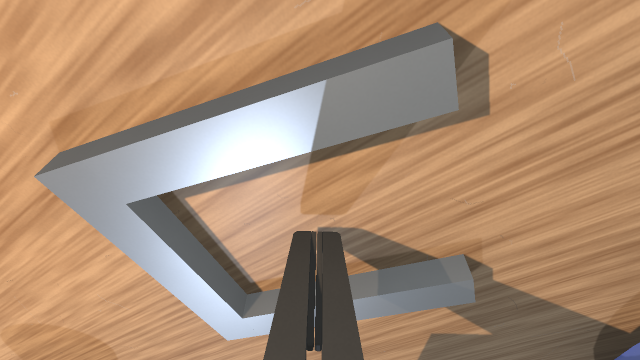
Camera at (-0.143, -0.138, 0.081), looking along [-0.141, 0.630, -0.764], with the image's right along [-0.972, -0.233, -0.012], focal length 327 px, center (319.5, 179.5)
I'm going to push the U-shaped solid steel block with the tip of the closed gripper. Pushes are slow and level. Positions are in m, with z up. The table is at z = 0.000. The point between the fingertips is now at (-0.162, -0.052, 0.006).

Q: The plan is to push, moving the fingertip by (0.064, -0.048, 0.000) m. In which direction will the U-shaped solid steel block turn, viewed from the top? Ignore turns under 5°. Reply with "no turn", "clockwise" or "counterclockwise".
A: counterclockwise

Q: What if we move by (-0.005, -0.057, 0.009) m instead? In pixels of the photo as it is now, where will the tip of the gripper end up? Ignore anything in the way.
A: (397, 105)

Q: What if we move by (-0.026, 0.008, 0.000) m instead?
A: (379, 259)
